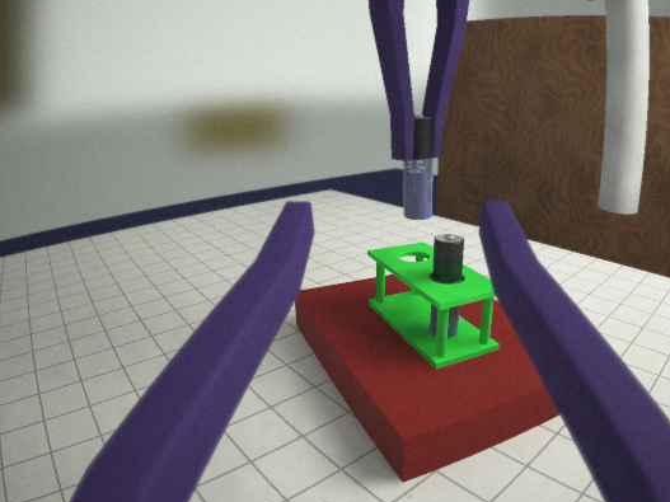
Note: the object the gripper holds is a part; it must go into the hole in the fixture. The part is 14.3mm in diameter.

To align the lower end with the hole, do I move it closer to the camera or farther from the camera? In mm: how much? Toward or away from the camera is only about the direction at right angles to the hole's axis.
Farther, 9 mm

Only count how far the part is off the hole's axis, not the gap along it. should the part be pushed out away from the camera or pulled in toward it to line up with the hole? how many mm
pushed out away from the camera, 9 mm
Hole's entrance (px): [413, 256]
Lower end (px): [418, 216]
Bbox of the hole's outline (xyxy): [398, 250, 428, 261]
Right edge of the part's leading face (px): [432, 216]
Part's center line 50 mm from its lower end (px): [418, 117]
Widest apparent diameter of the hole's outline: 30 px
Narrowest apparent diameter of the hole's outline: 10 px
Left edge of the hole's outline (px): [398, 255]
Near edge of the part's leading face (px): [417, 220]
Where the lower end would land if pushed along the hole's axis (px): [416, 261]
